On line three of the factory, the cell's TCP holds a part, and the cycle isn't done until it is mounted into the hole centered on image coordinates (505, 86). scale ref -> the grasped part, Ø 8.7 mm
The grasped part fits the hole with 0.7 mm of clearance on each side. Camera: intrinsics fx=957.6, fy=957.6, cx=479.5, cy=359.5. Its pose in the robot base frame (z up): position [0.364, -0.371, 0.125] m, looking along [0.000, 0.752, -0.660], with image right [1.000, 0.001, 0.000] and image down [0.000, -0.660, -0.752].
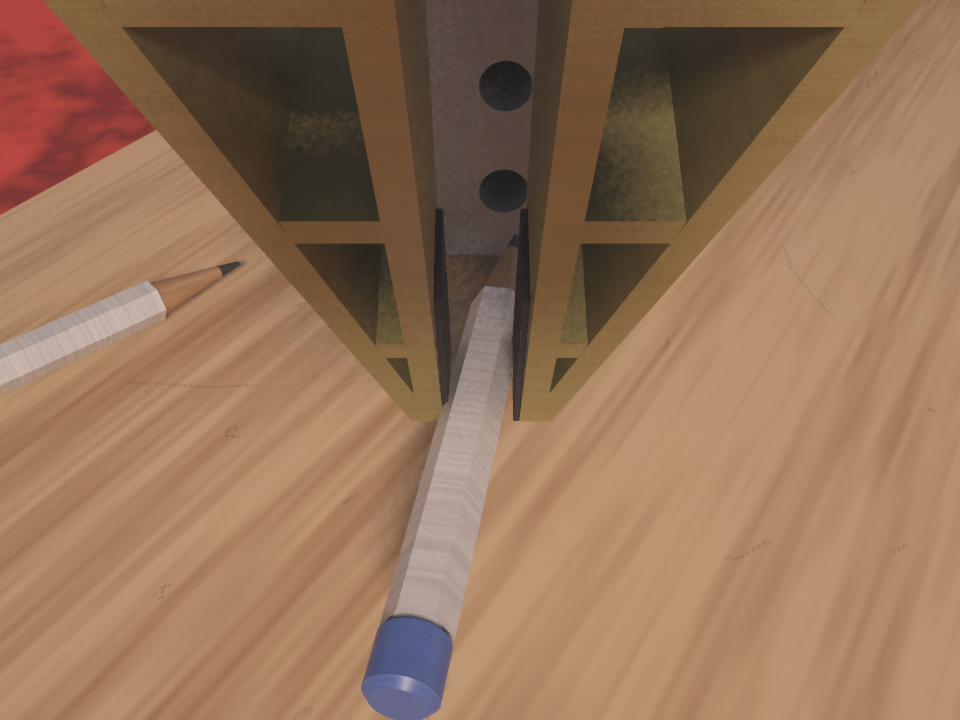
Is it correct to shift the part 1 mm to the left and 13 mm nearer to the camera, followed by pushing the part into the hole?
No. Tilt the part's tail end 9.8 deg to the right, pivoting on its leading end. Then make that move, and guide it straight in.
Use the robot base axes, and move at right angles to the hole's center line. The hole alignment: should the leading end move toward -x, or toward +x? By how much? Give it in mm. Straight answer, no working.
-x, 1 mm
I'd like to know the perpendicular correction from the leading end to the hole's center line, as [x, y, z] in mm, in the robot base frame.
[-1.4, 0.0, 13.0]
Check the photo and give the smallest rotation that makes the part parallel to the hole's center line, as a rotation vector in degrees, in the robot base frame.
[-1, 0, 10]
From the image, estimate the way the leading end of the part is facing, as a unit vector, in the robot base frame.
[0.17, 0.99, 0.01]
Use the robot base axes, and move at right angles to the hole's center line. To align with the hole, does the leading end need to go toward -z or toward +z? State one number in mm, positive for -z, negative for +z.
-13
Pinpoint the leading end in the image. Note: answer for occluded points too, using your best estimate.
[516, 235]
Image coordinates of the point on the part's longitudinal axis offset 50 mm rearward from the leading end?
[462, 448]
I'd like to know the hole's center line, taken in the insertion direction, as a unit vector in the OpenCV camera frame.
[0.00, -0.66, 0.75]
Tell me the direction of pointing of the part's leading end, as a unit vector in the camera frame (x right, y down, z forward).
[0.17, -0.66, 0.73]
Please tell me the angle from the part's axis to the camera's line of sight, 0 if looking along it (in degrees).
35.2 deg
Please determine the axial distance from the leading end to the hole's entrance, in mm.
30 mm
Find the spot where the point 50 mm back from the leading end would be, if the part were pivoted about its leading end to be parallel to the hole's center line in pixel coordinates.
[527, 449]
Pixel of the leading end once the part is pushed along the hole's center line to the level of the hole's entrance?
[511, 149]
